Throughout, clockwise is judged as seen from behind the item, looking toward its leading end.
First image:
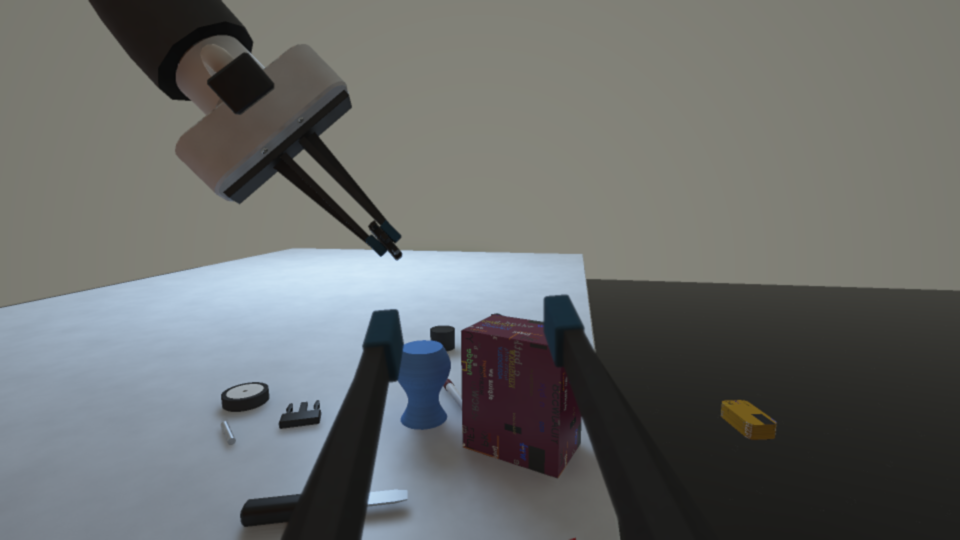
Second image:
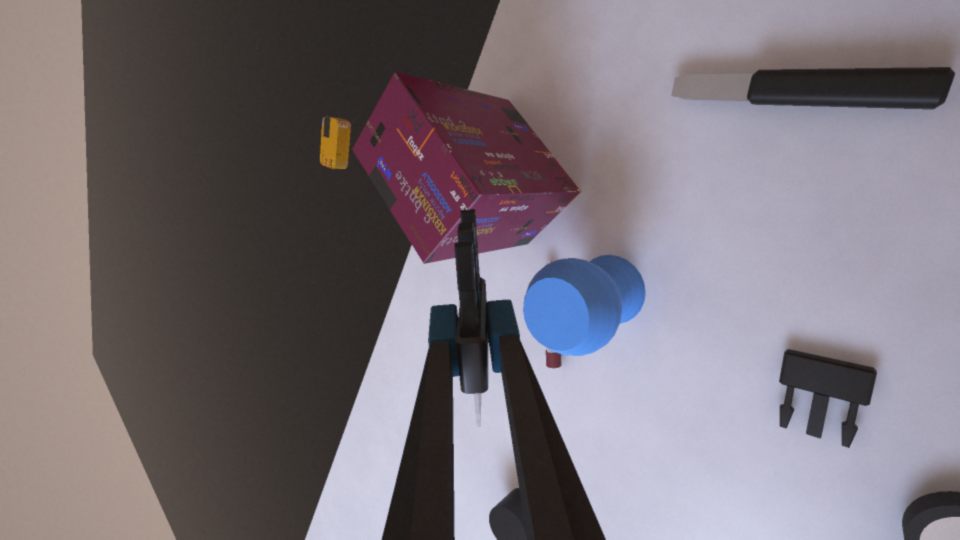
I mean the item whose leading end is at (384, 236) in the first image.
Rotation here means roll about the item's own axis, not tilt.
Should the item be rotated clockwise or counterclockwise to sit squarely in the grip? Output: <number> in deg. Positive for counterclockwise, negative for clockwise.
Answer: -4
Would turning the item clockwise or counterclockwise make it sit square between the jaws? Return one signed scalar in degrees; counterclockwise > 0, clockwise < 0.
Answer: -4
